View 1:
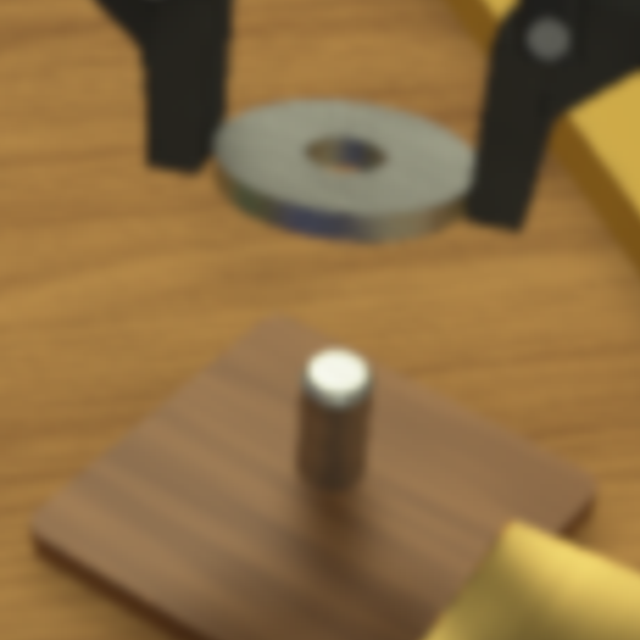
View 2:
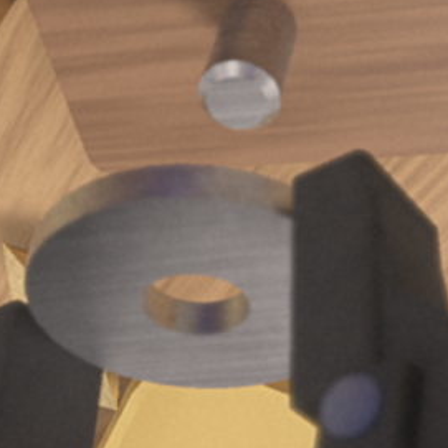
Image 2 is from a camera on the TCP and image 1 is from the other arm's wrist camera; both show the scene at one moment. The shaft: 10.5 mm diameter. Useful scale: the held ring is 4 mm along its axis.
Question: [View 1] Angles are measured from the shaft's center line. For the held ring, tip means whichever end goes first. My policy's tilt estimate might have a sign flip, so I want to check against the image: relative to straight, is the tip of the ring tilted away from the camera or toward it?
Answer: The tip is tilted toward the camera.

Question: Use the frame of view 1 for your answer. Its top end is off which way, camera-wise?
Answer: Away from the camera.

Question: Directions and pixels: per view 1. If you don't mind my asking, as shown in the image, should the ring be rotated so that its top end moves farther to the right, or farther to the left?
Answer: Its top end should move 2° farther to the left.

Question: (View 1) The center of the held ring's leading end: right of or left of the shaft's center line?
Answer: left

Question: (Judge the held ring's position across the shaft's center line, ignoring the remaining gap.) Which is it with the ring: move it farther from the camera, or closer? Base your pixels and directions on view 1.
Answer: Move it closer to the camera, 0.7 mm.

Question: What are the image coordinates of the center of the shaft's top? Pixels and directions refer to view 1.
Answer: (337,371)

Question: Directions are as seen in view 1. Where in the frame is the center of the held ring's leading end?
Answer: (342,184)

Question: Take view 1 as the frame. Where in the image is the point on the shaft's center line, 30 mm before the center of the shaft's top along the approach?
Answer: (351,193)

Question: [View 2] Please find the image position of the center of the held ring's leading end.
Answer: (198,272)

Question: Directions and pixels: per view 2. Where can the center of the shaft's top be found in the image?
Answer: (237,103)

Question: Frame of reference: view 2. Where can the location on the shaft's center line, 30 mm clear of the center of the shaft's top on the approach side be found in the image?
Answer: (187,268)

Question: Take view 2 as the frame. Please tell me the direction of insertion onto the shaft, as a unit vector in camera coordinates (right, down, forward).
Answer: [0.16, -0.68, 0.71]

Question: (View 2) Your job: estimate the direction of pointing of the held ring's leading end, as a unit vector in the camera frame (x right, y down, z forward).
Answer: [0.03, -0.81, 0.59]

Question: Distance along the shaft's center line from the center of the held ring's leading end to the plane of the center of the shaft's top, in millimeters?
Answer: 30.7 mm

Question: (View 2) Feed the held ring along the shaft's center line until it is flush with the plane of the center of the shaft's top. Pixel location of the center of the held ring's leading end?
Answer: (247,101)

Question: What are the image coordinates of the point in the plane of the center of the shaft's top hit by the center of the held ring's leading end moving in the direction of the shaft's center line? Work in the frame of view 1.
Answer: (329,368)

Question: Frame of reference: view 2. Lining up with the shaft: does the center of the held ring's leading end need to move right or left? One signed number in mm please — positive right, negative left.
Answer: -1.2

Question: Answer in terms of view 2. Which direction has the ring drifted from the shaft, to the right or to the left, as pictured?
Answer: It has drifted to the right.
